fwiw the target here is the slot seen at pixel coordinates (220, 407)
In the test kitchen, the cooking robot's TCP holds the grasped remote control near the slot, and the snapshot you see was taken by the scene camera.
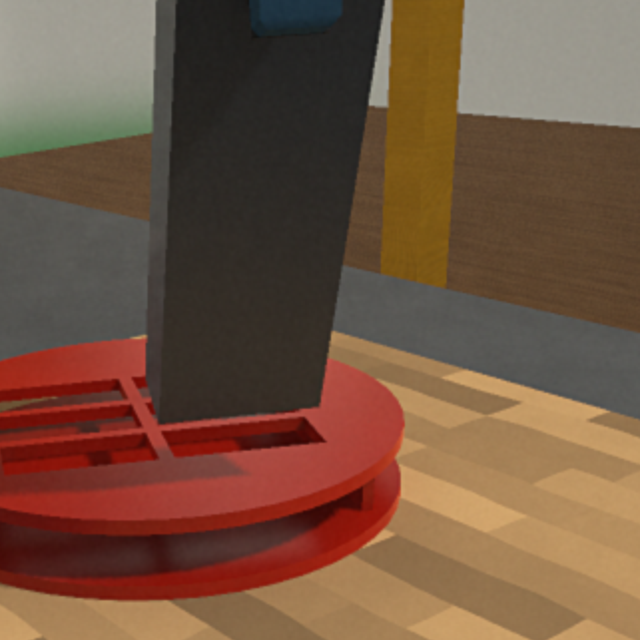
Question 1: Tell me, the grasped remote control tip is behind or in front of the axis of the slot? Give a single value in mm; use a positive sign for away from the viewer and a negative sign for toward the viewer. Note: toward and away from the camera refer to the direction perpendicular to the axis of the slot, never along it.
-51
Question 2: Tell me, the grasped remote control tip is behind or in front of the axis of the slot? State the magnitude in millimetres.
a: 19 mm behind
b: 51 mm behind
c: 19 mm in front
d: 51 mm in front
d
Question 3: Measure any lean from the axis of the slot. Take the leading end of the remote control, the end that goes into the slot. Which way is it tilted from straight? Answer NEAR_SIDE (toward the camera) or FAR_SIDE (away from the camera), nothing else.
FAR_SIDE
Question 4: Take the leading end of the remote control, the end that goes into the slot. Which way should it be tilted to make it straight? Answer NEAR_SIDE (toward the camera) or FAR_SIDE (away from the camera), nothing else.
NEAR_SIDE
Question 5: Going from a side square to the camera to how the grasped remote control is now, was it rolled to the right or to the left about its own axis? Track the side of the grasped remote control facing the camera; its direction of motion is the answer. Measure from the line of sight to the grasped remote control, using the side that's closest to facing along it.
right
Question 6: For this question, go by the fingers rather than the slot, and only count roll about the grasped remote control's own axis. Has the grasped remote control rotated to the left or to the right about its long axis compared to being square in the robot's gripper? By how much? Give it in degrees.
0 degrees
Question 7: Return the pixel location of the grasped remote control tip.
[230, 393]
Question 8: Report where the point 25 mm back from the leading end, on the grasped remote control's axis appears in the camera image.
[238, 309]
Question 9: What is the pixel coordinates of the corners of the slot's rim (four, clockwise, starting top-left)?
[144, 402], [280, 389], [300, 411], [157, 426]
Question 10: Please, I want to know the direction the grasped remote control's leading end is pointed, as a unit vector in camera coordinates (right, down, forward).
[0.03, 0.72, 0.69]
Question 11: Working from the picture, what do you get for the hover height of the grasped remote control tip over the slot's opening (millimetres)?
23
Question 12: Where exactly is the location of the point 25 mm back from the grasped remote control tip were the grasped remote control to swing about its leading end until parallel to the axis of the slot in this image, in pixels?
[230, 292]
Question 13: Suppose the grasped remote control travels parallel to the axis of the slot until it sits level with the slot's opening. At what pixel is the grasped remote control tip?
[231, 478]
